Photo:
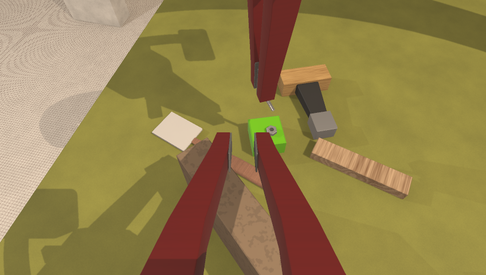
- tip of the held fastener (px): (273, 110)
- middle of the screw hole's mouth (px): (271, 129)
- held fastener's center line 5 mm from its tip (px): (270, 105)
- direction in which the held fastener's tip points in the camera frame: [0.46, 0.61, 0.64]
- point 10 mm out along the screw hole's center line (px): (272, 123)
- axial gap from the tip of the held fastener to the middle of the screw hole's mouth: 28.6 mm
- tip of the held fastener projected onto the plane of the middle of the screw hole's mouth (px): (270, 129)
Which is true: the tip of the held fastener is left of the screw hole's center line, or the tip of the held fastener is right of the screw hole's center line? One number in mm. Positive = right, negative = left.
-1.0
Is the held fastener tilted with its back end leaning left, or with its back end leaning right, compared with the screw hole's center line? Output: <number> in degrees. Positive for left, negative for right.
29
